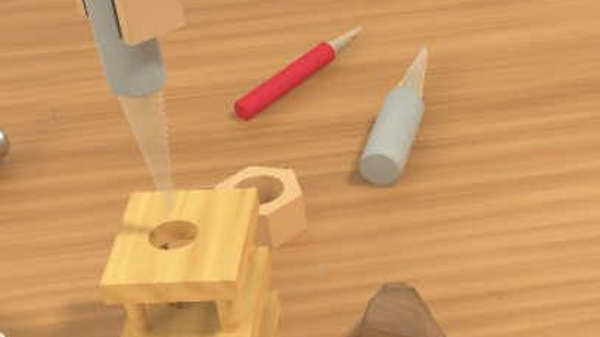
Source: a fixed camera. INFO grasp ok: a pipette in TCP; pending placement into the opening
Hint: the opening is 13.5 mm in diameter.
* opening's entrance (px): (173, 234)
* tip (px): (170, 208)
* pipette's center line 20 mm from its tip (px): (153, 144)
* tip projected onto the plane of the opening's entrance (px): (176, 233)
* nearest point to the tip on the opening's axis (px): (166, 210)
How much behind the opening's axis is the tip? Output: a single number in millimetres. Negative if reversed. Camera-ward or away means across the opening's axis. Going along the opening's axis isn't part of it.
0.4
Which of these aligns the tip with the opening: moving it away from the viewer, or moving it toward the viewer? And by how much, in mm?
0.4 mm toward
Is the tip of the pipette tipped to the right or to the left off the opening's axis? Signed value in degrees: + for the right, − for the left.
0
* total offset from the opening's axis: 1.1 mm
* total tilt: 0 degrees
